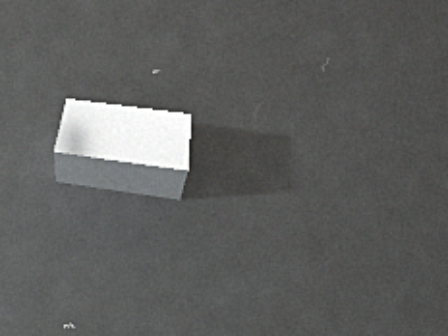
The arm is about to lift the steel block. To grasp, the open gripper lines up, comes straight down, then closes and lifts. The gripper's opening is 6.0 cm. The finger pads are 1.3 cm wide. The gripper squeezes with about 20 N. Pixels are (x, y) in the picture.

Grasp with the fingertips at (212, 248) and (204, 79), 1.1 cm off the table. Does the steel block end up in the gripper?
No.
